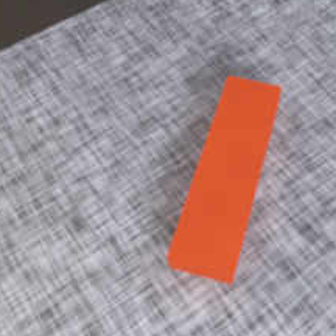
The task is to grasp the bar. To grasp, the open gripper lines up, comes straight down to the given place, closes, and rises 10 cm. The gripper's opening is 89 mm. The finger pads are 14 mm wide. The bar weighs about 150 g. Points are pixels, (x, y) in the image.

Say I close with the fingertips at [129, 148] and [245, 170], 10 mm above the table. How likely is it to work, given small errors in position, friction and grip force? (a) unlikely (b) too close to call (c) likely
a
